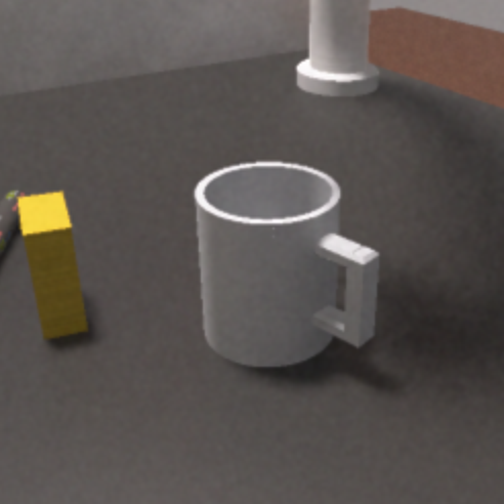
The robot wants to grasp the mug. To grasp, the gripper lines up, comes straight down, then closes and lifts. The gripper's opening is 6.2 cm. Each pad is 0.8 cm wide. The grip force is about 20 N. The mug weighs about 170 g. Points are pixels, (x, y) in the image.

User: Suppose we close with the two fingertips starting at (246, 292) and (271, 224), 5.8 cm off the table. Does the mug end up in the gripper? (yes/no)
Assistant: yes
